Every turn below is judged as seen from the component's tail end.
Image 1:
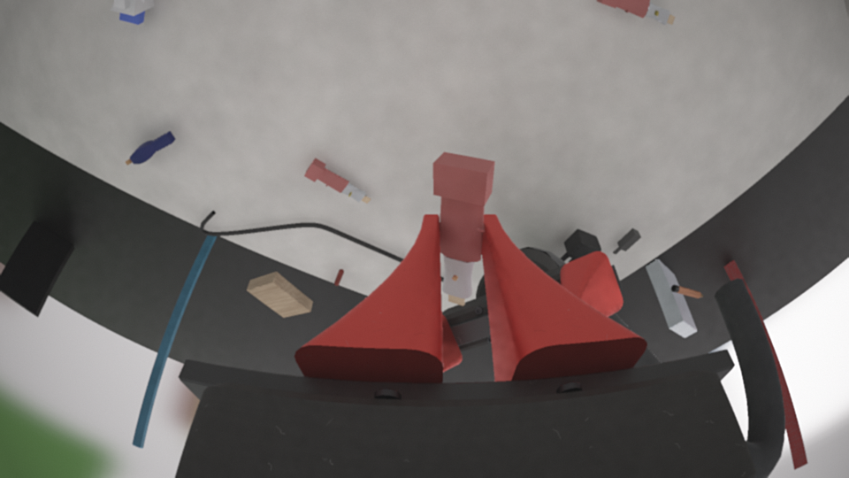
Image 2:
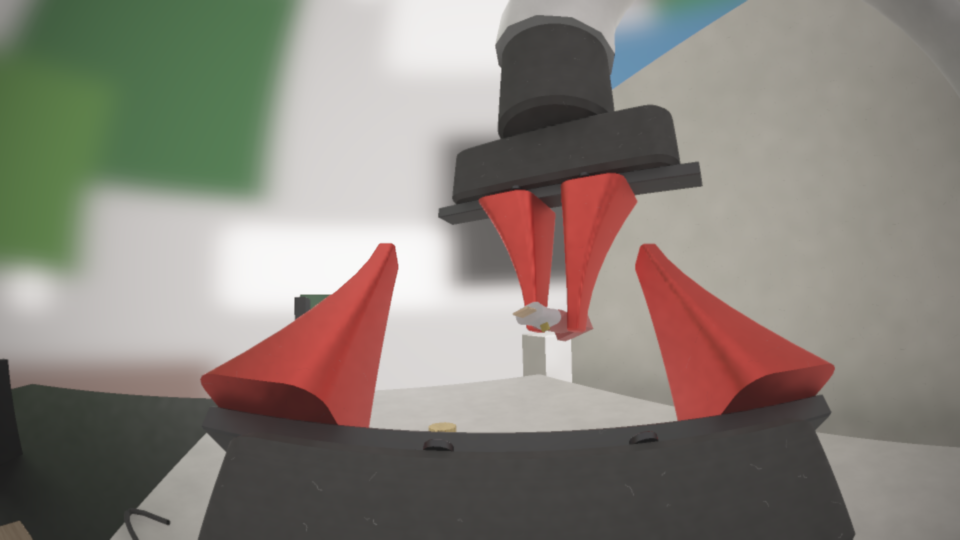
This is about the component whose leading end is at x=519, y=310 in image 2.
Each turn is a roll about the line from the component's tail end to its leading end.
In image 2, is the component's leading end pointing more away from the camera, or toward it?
toward
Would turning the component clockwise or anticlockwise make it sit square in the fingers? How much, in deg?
anticlockwise, 23 degrees
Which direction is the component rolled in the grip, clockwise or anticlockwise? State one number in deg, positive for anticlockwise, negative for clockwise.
-23
